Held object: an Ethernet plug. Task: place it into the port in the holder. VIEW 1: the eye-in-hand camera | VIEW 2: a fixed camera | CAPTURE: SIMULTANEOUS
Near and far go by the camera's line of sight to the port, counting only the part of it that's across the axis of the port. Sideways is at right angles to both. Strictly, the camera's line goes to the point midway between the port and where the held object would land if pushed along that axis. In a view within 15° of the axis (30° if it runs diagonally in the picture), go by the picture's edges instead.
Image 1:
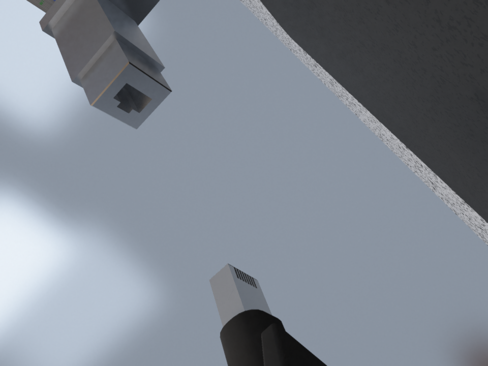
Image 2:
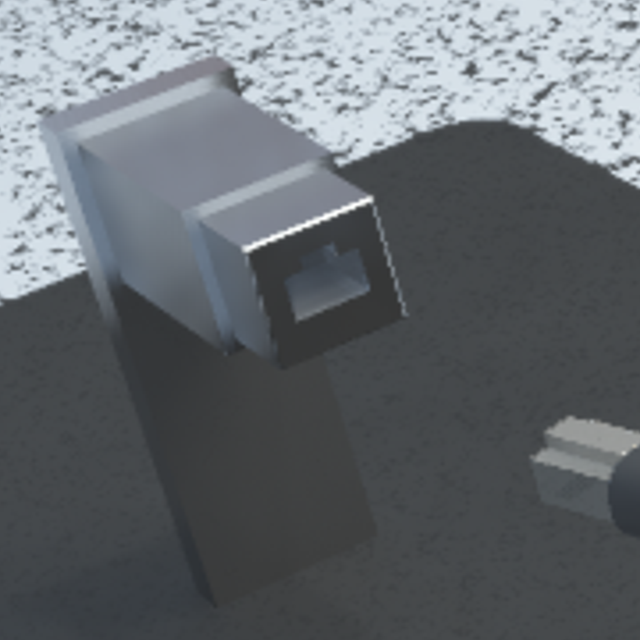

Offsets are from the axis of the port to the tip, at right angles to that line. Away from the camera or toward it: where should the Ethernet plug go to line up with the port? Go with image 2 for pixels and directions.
Away from it
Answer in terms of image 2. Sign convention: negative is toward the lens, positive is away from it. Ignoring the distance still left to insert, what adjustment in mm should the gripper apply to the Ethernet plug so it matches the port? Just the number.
2
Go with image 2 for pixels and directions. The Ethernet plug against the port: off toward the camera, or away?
toward the camera
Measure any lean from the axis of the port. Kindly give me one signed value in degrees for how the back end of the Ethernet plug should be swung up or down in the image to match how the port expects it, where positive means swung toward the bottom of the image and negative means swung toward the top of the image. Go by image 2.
+13°
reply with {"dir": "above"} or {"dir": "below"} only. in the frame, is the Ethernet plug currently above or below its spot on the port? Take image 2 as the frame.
{"dir": "below"}
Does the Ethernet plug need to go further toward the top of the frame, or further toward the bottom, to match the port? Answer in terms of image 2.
Further toward the top
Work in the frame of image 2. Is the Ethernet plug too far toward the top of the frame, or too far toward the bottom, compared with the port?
Too far toward the bottom
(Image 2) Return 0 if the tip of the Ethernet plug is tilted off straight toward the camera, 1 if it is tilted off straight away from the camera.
0
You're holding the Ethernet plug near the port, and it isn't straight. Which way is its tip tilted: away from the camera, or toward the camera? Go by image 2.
toward
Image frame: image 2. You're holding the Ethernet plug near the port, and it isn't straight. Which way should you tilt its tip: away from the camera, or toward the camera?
away
